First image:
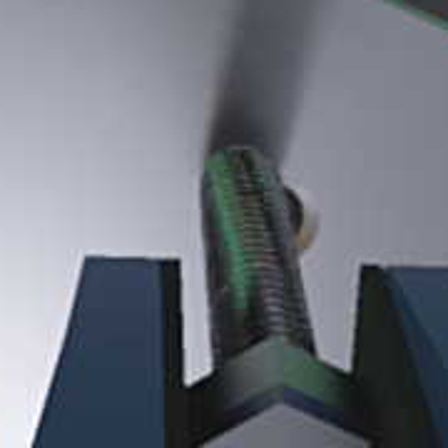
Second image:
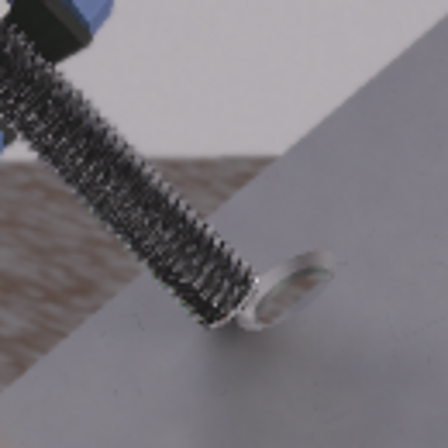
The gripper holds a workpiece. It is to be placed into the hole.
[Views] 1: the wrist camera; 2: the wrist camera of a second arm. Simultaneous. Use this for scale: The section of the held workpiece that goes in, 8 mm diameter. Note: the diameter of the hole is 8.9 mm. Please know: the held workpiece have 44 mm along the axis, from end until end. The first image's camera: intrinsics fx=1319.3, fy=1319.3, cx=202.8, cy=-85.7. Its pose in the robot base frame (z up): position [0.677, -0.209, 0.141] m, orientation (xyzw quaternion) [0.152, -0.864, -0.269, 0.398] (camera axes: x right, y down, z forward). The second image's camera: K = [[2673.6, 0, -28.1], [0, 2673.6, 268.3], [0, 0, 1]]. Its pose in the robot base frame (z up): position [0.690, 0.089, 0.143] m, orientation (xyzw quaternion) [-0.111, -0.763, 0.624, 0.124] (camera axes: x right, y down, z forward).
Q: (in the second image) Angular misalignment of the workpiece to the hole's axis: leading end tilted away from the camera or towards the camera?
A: towards

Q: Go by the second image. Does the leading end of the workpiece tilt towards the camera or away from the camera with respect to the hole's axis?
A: towards

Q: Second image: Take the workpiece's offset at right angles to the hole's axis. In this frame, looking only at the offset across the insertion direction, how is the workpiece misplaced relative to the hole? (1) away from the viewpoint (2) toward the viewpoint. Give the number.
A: 1

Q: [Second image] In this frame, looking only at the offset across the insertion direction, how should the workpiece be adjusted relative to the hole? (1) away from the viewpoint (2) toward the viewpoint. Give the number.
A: 2

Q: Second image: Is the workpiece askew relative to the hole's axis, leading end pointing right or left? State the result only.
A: right

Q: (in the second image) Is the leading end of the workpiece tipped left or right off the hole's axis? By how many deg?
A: 8° right

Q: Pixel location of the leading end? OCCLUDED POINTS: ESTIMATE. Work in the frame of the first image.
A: (240, 183)

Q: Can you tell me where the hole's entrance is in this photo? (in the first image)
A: (260, 223)

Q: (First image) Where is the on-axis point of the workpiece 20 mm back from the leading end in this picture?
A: (255, 293)

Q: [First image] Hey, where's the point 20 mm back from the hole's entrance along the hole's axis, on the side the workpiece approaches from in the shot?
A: (284, 376)

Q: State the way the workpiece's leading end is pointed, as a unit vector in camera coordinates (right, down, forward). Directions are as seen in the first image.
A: [-0.03, -0.24, 0.97]

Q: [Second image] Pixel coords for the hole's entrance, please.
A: (286, 289)

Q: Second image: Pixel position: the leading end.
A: (232, 303)

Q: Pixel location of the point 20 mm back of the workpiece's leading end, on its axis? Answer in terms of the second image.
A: (95, 163)

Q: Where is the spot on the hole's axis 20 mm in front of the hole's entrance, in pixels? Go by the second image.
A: (177, 134)

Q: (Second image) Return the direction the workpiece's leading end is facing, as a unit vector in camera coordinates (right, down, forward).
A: [0.69, 0.69, 0.22]

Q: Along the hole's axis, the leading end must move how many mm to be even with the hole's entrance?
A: 0.8 mm

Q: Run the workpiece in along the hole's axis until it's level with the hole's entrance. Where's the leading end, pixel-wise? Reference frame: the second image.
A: (236, 309)

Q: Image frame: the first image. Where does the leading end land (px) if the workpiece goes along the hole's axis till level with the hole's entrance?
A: (239, 177)

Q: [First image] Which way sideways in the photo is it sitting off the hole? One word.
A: left

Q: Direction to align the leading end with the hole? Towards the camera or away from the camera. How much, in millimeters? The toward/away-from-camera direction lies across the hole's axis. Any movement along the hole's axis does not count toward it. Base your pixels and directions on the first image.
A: 5.6 mm away
